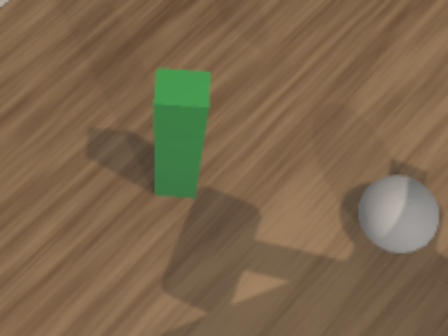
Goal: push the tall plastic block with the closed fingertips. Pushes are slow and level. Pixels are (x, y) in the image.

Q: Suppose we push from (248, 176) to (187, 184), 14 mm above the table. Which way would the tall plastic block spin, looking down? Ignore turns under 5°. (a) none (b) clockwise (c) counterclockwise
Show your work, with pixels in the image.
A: In the image, it goes mostly left.
The center of mass is at (178, 142). Projected to the push's height, it's at (176, 173).
The push's line passes below the center of mass.
Pushing left, below the center of mass, turns it clockwise.
Answer: b
